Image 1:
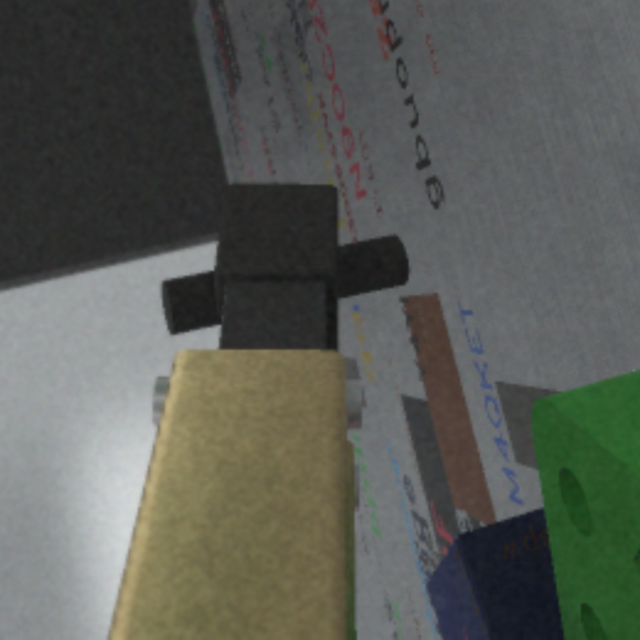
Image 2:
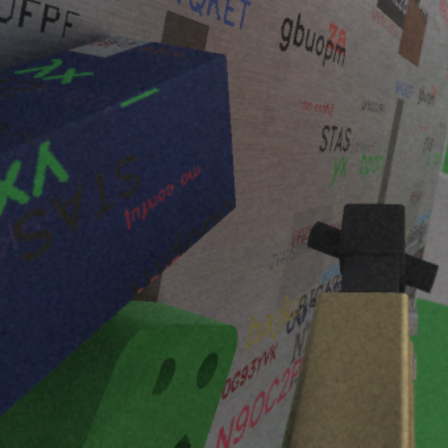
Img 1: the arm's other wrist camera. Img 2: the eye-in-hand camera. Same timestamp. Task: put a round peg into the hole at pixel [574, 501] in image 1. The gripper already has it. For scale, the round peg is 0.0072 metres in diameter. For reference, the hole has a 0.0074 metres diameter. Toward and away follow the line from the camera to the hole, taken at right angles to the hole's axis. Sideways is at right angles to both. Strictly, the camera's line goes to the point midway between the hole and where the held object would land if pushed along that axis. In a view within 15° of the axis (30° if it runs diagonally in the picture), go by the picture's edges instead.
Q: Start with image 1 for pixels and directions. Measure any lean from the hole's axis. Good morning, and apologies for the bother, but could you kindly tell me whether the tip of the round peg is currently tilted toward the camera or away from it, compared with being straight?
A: Away
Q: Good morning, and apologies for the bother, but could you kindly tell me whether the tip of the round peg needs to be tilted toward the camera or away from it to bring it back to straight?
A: Toward
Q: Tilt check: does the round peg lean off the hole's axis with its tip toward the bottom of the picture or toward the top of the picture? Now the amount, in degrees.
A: Down, 1.1°
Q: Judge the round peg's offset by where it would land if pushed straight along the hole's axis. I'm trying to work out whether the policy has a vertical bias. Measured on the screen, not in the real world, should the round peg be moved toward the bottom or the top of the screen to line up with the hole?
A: Bottom
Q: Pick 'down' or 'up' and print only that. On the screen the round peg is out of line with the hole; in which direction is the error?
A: up
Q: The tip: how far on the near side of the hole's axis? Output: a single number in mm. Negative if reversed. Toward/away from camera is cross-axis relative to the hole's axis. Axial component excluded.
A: -22.4
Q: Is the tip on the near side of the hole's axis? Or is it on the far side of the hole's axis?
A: Far side
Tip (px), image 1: (398,259)
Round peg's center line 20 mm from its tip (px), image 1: (263,287)
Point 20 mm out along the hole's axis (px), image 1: (407,554)
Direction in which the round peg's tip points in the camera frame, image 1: [0.94, -0.12, 0.32]
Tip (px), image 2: (313,234)
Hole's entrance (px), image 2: (207,370)
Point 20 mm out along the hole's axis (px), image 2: (292,400)
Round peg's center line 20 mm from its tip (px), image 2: (384,260)
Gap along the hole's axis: 6.0 mm
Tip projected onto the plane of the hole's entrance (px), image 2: (293,228)
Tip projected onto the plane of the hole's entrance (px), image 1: (438,249)
